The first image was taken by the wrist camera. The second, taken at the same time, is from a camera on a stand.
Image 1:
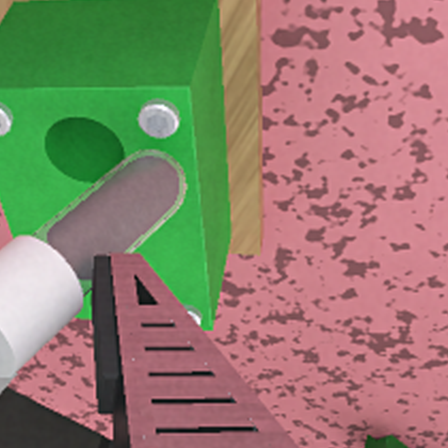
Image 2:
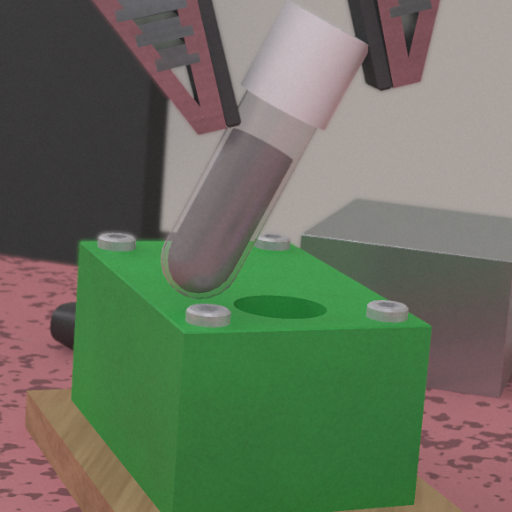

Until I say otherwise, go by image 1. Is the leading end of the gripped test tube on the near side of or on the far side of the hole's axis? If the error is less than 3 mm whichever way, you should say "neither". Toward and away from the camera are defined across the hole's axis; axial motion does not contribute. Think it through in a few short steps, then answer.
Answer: Image 1: tip at (169, 168), hole at (84, 151)
Image 2: tip at (182, 293), hole at (280, 306)
Let g be the gap along the axis, d the offset away from image 1's camera, and s the offset to the right in image 1
s ≈ 15.5 mm
In image 1 it looks -2.9 mm out along the axis: 0.68 g + 0.73 d - 0.06 s = -2.9
In image 2 it looks 1.0 mm out along the axis: 0.97 g + 0.24 d = 1.0
Solving: g = 2.2 mm, d = -4.8 mm
Answer: near side
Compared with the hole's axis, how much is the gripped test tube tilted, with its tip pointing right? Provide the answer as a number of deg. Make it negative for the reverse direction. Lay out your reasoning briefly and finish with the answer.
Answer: Tip at (169, 168)
30 mm back along its center line: (60, 263)
If it were straight, that would be at (132, 297)
The difference has a component of 78.5 px left
At about 6.51 px/mm, that's 78.5 / 6.51 = 12.1 mm
Its tail end leans asin(12.1 / 30) = 24° that way, so its tip points right
Answer: 24
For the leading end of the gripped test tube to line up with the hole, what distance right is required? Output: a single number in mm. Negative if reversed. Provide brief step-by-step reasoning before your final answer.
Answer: Tip at (169, 168), hole at (84, 151)
Gap along the axis ≈ 2.1 mm
Pushed straight in, it lands at (171, 161)
Its miss has a component of 85.9 px right
Scale that way ≈ 5.55 px/mm
Offset = 85.9 / 5.55 = 15.5 mm
Answer: -15.5
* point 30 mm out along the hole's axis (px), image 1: (35, 271)
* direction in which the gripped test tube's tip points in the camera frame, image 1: [0.63, -0.58, 0.52]
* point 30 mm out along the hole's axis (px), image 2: (294, 123)
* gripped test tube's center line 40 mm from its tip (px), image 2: (302, 71)
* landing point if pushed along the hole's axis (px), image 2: (181, 305)
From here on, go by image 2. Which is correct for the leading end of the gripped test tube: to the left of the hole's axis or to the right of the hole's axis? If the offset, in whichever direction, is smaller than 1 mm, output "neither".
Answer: left
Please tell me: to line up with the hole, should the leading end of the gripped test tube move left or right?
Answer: right
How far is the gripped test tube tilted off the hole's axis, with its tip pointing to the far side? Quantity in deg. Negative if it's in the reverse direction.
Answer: -1
